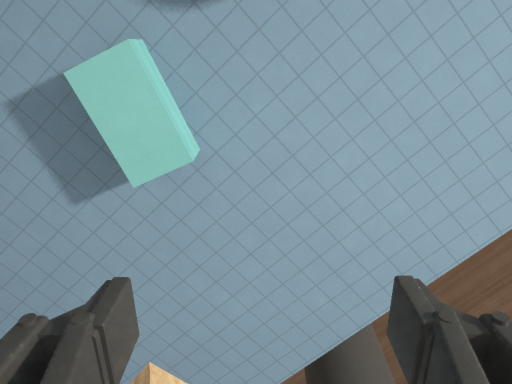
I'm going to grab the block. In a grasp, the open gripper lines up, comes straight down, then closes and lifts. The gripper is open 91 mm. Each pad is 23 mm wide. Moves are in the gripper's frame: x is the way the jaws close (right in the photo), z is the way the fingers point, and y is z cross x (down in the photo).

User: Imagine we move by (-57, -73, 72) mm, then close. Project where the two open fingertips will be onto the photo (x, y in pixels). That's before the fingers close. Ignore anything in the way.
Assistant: (42, 80) and (236, 78)

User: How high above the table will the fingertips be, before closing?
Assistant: 7 mm

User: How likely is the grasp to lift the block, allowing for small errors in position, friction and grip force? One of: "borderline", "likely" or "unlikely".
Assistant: likely
